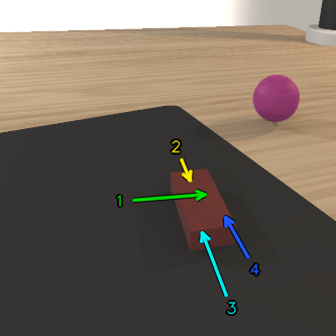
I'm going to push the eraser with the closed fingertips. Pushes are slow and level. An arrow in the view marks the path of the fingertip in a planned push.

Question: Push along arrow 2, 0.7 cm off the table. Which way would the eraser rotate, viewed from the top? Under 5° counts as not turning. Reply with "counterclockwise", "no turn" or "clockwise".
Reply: no turn
